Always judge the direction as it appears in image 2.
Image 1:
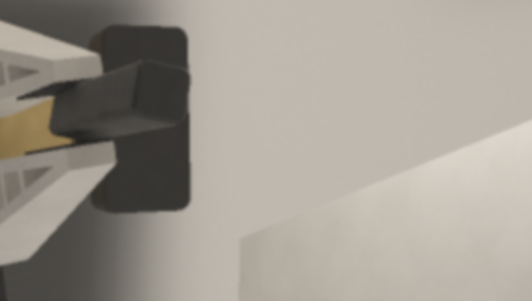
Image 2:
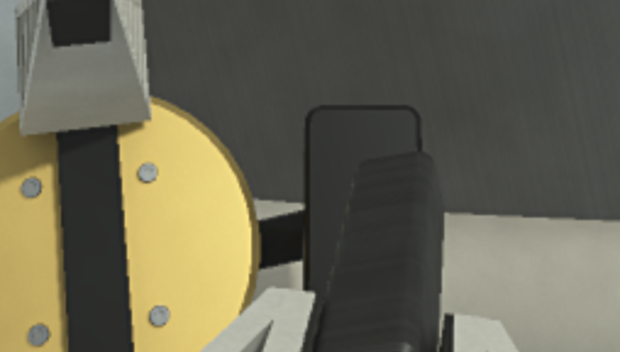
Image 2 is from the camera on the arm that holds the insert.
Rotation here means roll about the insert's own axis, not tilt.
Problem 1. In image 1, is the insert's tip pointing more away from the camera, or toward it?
Toward
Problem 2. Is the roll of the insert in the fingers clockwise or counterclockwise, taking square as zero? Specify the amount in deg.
Counterclockwise, 19 deg
